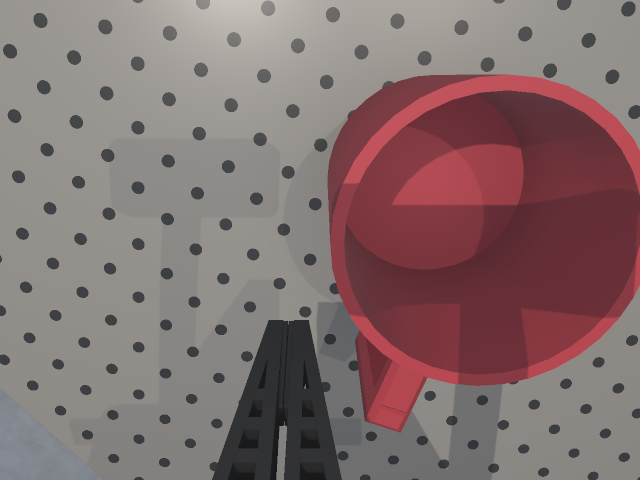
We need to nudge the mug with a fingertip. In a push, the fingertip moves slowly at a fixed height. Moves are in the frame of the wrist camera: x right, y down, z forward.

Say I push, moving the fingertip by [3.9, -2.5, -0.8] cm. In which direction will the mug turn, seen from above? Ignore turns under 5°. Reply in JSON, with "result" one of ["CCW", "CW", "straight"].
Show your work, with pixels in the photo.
The push goes from [289, 330] to [424, 247].
In the photo, it goes mostly right.
The center of mass is at [440, 215]. Projected to the push's height, it's at [466, 246].
The push's line passes above the center of mass.
Pushing right, above the center of mass, turns it clockwise.
Answer: {"result": "CW"}
